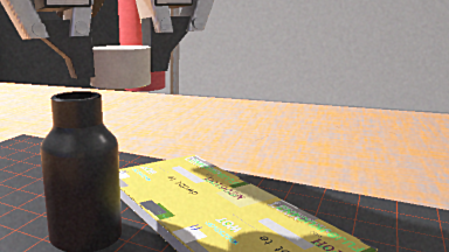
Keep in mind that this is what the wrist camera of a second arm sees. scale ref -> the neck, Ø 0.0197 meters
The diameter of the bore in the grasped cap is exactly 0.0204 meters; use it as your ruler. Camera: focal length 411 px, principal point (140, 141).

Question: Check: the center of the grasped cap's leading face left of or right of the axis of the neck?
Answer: right

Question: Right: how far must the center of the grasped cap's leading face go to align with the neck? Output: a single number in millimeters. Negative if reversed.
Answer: -17.8

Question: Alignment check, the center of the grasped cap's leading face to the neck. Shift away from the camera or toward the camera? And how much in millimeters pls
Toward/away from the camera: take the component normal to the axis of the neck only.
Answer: Can't tell exactly from this view: somewhere between 11.0 mm toward and 1.0 mm toward. I'd look again from closer, or from another side.

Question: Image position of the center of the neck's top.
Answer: (76, 95)

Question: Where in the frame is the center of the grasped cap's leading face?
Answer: (120, 84)

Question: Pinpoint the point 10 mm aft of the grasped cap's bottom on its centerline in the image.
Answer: (119, 59)

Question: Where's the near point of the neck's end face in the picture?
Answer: (75, 100)

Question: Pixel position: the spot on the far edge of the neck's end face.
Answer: (77, 90)

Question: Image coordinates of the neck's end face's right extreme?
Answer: (101, 94)

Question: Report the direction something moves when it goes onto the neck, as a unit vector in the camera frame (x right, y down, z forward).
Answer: [0.02, 0.95, 0.30]

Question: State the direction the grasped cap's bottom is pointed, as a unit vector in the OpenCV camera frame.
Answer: [0.03, 0.96, 0.29]

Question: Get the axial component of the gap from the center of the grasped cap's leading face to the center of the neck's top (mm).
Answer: 2.5 mm

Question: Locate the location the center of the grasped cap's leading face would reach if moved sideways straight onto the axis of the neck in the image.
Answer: (75, 88)

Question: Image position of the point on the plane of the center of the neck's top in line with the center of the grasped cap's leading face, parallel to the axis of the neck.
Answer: (121, 90)
